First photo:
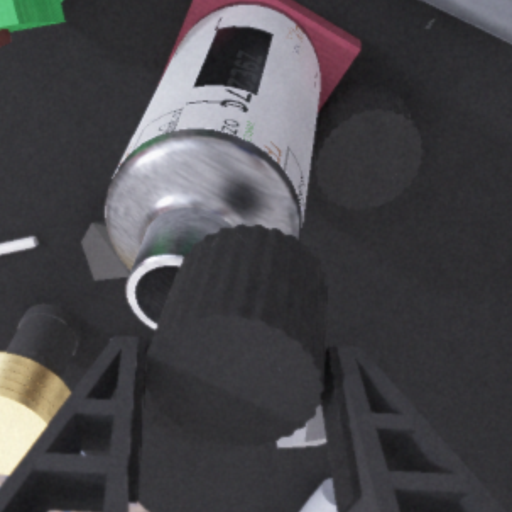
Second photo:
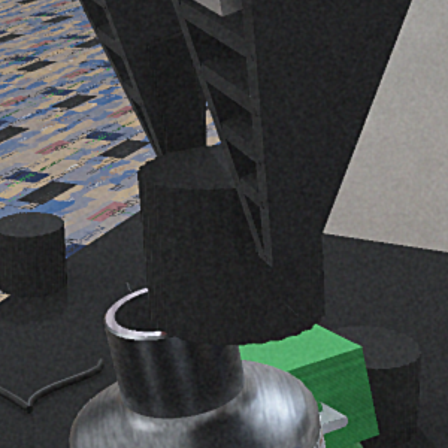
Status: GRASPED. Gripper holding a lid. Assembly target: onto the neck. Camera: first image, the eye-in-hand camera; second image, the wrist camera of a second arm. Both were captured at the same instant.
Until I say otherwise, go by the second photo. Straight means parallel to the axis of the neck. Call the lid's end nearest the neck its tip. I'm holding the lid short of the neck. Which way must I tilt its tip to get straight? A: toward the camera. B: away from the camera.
B

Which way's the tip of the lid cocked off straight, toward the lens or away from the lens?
Toward

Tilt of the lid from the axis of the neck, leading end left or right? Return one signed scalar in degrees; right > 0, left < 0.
-7

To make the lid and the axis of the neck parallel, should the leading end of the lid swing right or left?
Right

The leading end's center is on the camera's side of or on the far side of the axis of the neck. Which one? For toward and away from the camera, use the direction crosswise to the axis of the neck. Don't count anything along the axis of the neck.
Camera's side

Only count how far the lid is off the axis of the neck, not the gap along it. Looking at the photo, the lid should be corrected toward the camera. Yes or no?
No

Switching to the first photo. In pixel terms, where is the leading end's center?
(249, 292)

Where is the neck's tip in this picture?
(177, 300)

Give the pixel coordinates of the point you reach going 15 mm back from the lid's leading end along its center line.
(240, 336)

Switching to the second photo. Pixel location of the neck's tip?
(165, 308)

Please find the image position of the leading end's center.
(235, 311)

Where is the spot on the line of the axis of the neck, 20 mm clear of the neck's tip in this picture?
(146, 219)

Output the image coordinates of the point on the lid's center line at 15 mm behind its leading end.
(231, 238)

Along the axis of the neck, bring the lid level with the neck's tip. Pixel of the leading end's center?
(237, 321)

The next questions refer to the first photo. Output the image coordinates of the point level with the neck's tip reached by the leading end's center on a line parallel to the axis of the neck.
(250, 286)
